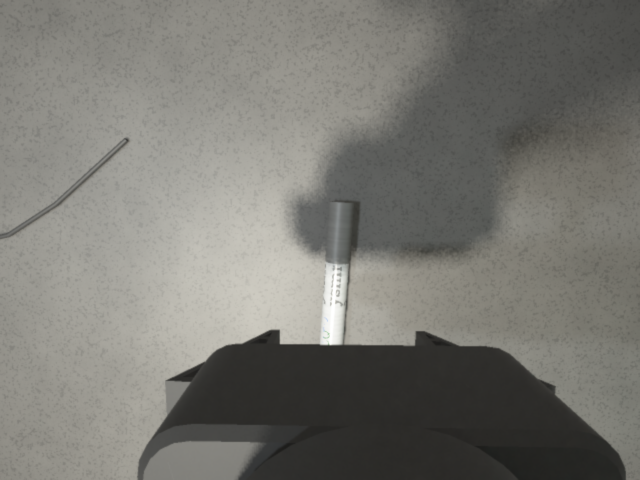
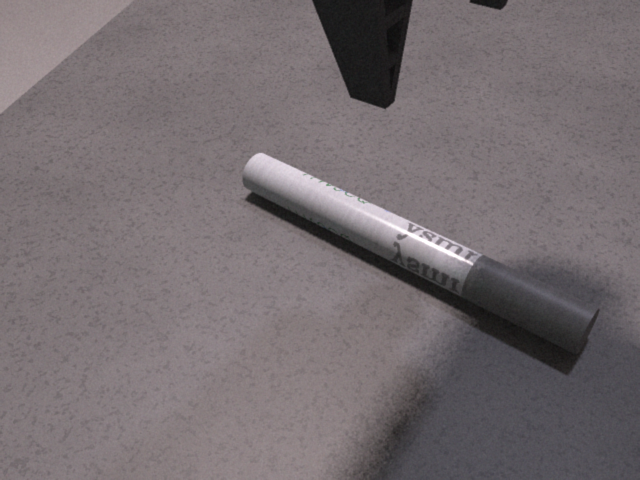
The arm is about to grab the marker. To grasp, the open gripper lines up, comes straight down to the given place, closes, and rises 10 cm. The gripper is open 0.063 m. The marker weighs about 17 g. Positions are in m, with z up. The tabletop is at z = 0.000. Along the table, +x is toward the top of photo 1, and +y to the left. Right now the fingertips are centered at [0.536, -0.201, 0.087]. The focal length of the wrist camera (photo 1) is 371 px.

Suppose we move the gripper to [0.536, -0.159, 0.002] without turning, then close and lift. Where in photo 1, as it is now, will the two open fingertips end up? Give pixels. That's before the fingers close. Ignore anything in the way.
[234, 289] and [324, 290]

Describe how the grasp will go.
A finger hits the marker on the way in.

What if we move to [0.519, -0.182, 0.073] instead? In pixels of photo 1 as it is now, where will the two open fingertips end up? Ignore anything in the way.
[245, 358] and [368, 360]

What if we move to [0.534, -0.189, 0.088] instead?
[253, 343] and [388, 344]

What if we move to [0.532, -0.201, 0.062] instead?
[286, 327] and [403, 328]

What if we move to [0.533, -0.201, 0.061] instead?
[286, 323] and [403, 325]
